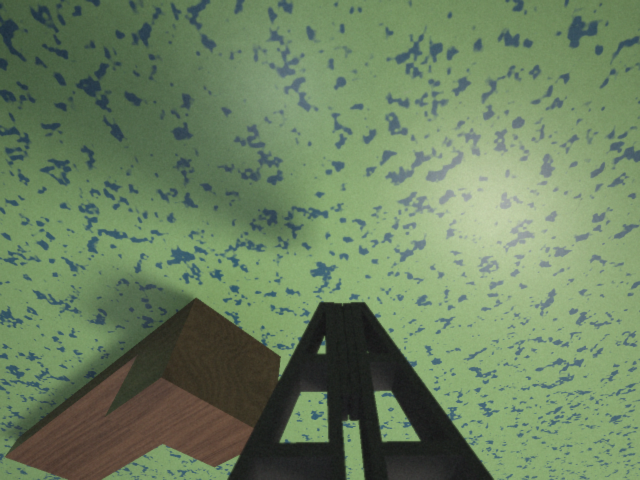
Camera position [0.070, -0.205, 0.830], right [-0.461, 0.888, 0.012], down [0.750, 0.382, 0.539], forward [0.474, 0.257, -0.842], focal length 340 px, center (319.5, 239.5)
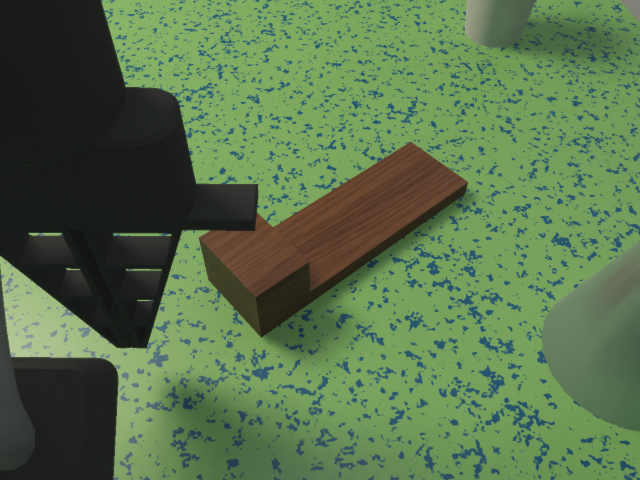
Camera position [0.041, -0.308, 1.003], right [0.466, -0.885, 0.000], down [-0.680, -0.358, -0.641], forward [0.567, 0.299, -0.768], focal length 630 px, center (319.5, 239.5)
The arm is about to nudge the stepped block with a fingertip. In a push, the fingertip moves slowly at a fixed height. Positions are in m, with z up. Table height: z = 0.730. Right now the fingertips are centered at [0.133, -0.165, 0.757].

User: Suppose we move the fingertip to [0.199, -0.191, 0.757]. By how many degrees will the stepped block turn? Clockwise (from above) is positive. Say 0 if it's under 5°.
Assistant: 0

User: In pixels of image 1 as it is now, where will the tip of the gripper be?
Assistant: [192, 408]

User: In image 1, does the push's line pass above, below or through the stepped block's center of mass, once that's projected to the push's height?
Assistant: Through it

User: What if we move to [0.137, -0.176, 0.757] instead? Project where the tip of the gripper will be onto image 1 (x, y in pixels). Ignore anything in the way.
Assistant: [301, 313]

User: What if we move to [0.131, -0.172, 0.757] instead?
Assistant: [323, 303]
